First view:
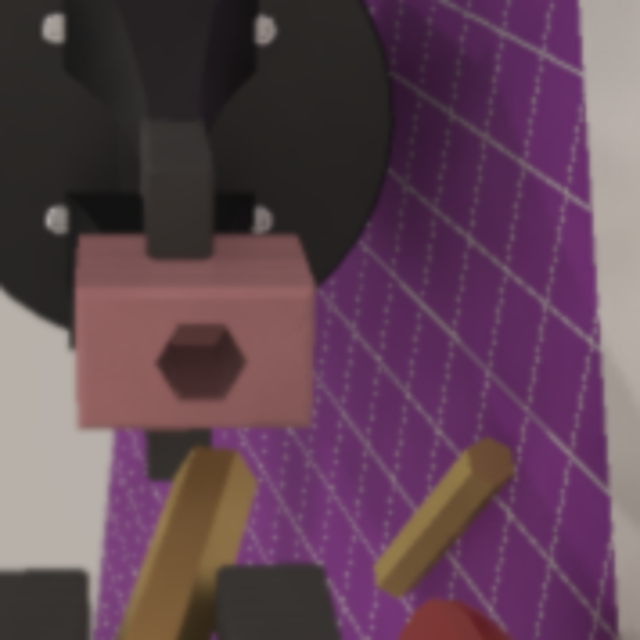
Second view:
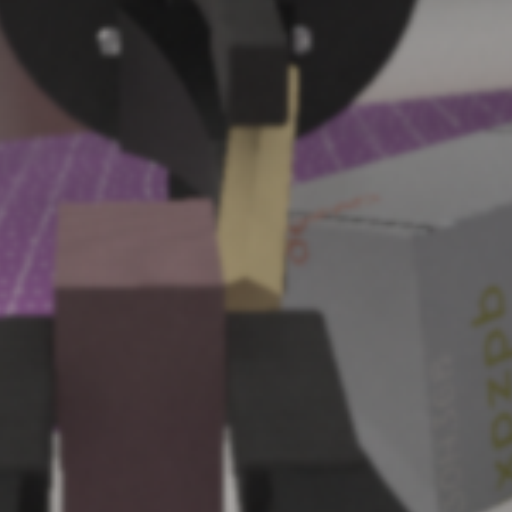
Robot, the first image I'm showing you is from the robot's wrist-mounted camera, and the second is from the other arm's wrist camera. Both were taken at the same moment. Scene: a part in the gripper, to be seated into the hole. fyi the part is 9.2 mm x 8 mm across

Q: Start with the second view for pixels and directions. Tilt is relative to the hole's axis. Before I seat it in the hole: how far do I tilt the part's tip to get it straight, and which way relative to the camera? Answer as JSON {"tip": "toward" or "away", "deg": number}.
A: {"tip": "toward", "deg": 11.1}

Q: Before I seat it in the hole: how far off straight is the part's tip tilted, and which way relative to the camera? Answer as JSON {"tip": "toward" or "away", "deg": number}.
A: {"tip": "away", "deg": 11.1}

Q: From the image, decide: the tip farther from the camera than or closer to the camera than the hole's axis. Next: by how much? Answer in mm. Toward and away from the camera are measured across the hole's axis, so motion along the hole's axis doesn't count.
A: 3 mm farther

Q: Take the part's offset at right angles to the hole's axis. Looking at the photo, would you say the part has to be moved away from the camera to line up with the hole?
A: No
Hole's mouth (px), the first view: [201, 362]
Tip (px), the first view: [216, 479]
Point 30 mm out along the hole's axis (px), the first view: [213, 461]
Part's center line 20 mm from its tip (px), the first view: [184, 575]
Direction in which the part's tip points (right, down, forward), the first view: [0.14, -0.44, 0.89]
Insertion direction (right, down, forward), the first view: [-0.06, -0.33, 0.94]
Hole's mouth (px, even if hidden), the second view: [138, 315]
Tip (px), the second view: [245, 309]
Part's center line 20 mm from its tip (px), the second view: [254, 212]
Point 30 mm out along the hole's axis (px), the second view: [134, 216]
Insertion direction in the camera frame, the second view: [0.00, 0.30, -0.95]
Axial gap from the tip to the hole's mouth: 5 mm
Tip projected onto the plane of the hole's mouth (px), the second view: [248, 326]
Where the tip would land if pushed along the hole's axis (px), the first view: [214, 464]

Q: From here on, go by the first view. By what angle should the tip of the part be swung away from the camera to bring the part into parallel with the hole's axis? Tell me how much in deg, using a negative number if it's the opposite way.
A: 6.2

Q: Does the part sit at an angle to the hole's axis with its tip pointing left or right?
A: Right
